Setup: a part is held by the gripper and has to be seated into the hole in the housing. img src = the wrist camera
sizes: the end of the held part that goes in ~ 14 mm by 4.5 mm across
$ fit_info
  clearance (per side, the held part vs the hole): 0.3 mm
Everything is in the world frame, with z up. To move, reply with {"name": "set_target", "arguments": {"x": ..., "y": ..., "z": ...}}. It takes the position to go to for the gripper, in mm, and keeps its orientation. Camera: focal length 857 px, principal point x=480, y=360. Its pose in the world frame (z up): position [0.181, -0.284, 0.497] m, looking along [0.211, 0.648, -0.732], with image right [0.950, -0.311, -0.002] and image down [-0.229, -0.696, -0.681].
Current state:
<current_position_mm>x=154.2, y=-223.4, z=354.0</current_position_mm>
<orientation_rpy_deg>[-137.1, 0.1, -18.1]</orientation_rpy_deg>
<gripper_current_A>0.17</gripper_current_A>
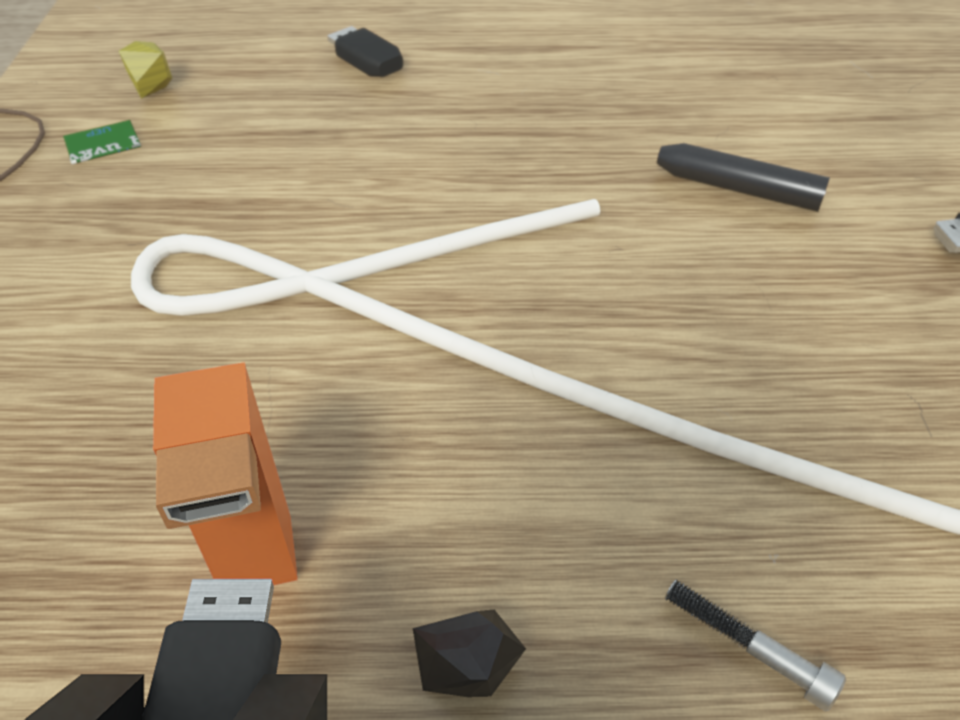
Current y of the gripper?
-223.4
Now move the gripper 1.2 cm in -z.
{"name": "set_target", "arguments": {"x": 154.2, "y": -223.4, "z": 342.0}}
